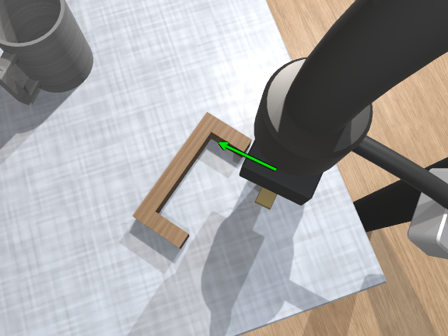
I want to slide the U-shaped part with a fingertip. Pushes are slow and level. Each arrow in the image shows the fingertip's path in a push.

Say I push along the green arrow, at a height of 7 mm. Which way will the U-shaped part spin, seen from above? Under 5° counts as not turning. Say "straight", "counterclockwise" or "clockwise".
counterclockwise
